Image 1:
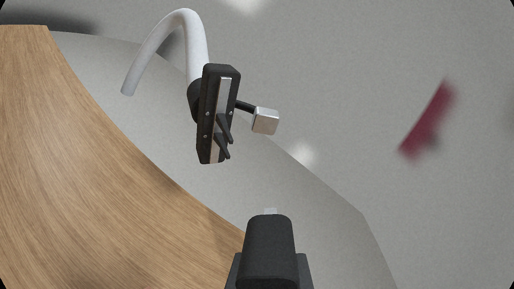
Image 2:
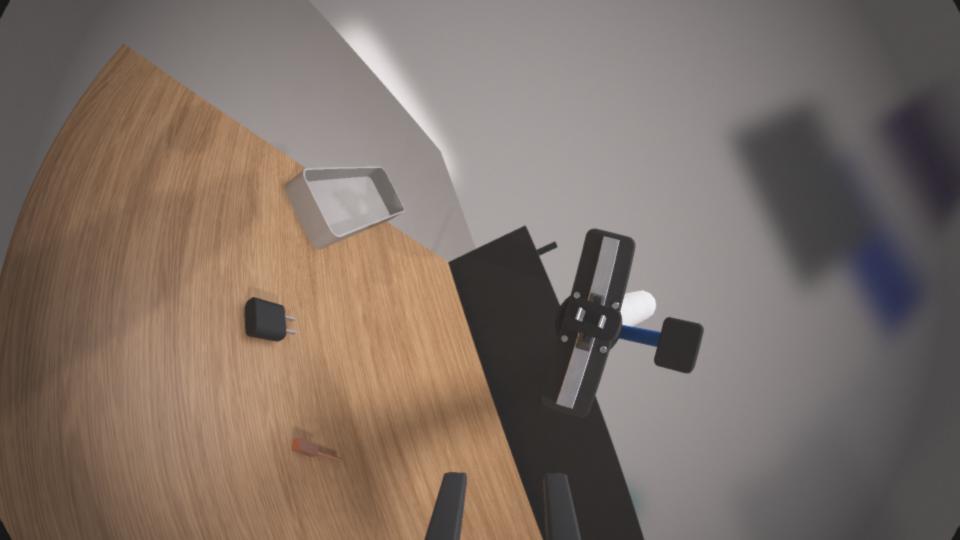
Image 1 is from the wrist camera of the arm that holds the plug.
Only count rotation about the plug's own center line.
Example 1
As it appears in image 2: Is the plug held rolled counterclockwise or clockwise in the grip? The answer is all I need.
Clockwise
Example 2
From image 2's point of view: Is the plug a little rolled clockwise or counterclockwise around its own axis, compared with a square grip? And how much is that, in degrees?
3 degrees clockwise
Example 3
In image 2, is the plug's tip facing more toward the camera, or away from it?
Toward
